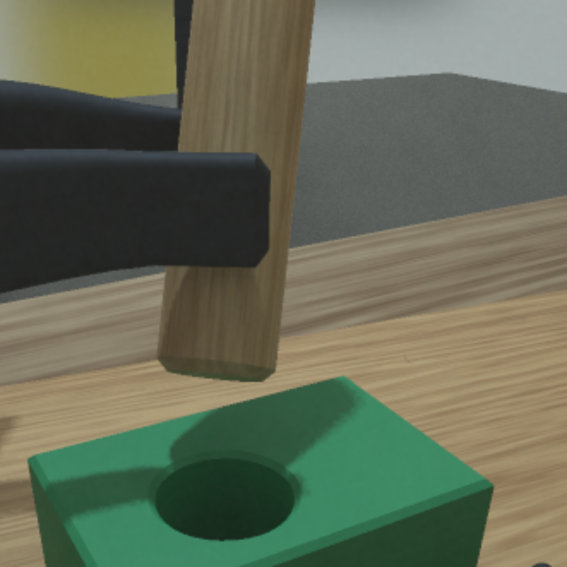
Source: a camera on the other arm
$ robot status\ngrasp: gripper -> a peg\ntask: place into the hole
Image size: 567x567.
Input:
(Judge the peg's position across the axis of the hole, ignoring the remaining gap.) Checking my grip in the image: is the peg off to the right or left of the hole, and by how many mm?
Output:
Left, 1 mm

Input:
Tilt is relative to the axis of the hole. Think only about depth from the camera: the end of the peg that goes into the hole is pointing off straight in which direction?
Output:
Toward the camera

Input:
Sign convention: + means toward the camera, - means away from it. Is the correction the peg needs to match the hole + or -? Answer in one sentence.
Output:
The correction is +.

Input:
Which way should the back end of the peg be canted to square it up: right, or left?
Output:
It should be canted left.

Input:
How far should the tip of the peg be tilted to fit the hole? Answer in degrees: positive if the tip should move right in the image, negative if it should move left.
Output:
+7°

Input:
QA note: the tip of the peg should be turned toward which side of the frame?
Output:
Right
